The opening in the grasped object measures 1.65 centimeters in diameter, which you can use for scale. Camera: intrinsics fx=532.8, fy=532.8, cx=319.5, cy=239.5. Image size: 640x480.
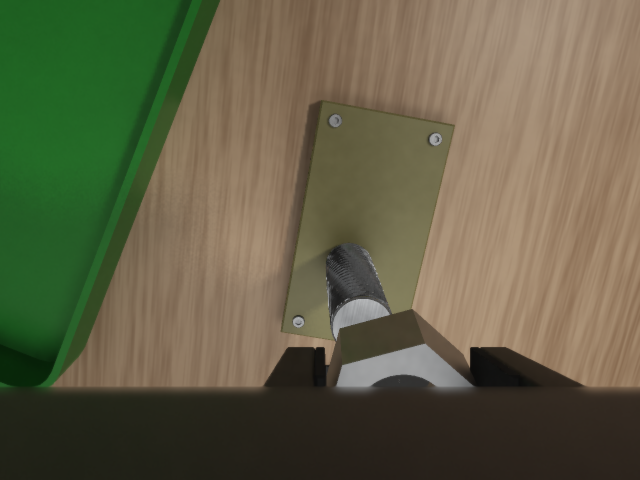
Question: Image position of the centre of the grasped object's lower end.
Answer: (391, 371)
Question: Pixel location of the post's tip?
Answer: (362, 326)
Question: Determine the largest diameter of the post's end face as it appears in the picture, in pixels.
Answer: 60
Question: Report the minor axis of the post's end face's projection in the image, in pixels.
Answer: 55
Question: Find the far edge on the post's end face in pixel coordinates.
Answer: (369, 353)
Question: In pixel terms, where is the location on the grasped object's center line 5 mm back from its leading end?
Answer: (395, 386)
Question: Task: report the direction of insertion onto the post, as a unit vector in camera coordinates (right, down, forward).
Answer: [-0.01, -0.25, 0.97]
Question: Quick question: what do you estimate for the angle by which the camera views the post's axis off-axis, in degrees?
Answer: 24
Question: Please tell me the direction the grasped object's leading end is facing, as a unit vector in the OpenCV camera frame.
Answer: [0.00, -0.33, 0.94]
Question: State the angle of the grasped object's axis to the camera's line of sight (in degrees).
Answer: 34
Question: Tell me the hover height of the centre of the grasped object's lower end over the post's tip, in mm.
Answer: 21
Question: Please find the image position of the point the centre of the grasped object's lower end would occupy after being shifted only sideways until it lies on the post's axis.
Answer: (372, 368)
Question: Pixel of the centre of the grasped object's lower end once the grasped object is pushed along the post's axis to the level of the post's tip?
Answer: (379, 329)
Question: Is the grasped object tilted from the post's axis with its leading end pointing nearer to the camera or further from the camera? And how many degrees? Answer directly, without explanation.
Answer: 4 degrees nearer
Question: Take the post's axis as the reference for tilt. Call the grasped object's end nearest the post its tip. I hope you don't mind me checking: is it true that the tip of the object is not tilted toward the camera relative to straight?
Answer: No
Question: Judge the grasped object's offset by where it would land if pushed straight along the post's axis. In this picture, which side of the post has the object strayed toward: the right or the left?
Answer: It has strayed toward the right.
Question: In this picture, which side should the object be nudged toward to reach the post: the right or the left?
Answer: It should be nudged toward the left.
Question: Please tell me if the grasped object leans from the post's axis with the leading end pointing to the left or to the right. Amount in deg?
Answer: 2 degrees right
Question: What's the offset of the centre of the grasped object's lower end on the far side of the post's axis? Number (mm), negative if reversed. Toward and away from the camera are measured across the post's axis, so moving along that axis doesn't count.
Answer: 2
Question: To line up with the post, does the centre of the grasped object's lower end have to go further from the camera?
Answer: No
